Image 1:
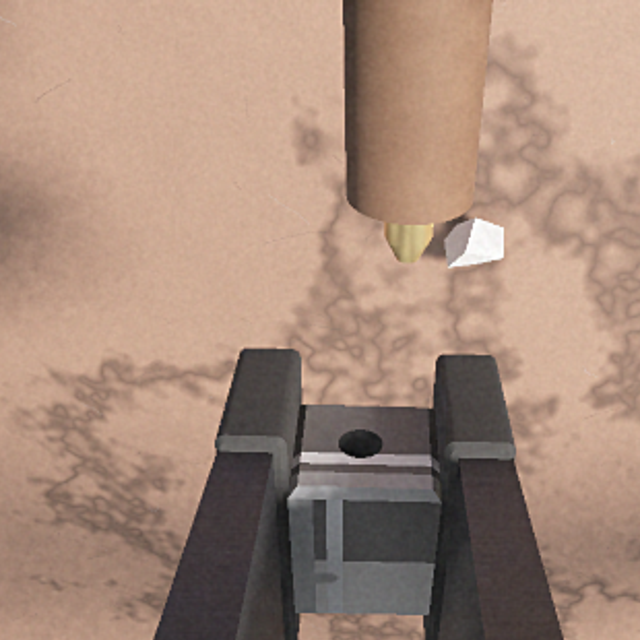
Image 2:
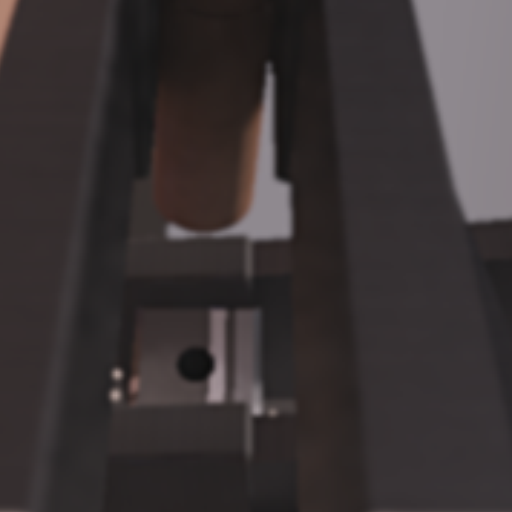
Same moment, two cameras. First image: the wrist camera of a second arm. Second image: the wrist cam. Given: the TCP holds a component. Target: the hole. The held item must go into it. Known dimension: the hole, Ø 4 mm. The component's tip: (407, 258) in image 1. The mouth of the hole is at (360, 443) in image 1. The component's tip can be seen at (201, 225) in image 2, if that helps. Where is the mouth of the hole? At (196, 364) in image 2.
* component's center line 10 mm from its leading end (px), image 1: (412, 118)
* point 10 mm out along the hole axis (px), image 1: (362, 348)
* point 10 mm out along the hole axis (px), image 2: (197, 306)
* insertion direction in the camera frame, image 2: [-0.06, 0.77, 0.64]
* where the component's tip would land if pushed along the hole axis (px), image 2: (198, 335)
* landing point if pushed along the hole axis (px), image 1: (396, 445)

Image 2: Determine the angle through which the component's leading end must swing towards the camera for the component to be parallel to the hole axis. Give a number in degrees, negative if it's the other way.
+1

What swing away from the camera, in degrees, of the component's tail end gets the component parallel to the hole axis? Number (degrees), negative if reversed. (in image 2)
+1

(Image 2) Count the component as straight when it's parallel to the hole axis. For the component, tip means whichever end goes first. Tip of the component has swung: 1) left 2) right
1

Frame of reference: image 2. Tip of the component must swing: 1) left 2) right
2

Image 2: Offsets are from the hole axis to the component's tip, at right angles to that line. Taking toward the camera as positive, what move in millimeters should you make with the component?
3.2 mm
